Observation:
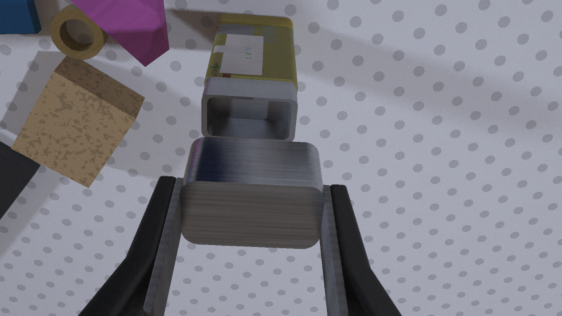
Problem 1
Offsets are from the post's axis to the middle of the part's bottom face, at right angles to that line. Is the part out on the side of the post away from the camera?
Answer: No

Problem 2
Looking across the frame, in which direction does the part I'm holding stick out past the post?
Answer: To the right.

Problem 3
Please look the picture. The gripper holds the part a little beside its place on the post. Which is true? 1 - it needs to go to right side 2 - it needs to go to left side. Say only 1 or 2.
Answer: 2

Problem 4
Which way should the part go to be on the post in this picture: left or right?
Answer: left
